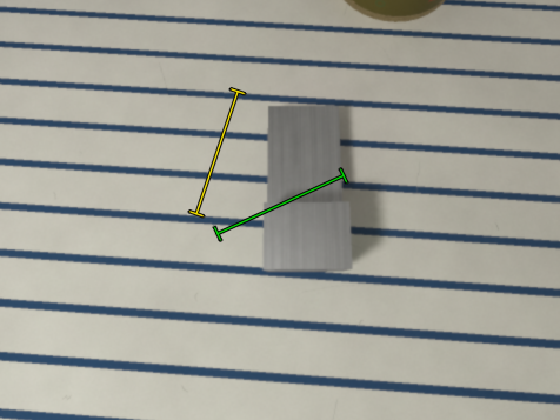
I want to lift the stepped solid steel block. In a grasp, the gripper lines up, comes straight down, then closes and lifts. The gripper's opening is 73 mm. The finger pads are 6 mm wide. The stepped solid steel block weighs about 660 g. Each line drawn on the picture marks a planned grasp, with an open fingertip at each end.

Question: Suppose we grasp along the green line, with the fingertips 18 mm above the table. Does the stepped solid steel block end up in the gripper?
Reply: No.
